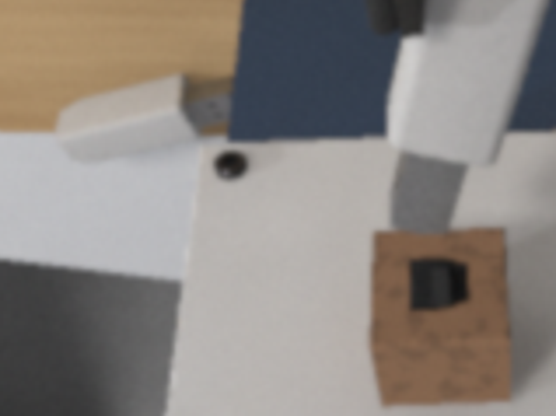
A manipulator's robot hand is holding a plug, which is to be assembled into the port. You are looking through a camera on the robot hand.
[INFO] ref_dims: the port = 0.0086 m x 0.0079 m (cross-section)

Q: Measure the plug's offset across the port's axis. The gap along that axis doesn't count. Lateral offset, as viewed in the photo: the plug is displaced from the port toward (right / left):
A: Left
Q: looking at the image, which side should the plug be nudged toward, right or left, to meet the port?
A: right
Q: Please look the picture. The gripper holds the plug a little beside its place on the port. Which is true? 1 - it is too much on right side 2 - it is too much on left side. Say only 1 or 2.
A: 2
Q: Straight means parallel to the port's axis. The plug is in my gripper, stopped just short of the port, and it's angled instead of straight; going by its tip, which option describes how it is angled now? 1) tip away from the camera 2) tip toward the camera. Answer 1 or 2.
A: 2
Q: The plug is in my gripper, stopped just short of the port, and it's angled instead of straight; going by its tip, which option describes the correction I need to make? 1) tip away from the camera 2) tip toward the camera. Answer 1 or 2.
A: 1
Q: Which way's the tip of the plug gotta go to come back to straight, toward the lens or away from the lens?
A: Away
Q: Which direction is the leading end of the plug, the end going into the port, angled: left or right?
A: left
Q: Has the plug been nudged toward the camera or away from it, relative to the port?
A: Away from it
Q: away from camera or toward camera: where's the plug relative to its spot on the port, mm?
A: away from camera, 3.2 mm
